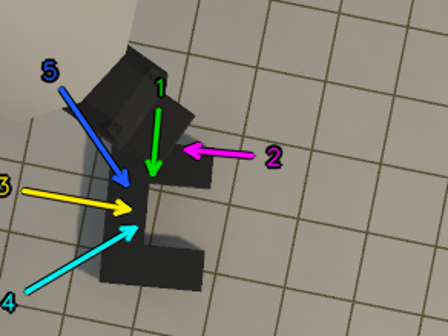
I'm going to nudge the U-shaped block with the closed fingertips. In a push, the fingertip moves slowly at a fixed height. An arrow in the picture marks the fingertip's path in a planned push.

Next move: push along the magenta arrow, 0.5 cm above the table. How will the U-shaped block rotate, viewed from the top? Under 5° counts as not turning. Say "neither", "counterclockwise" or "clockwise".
counterclockwise
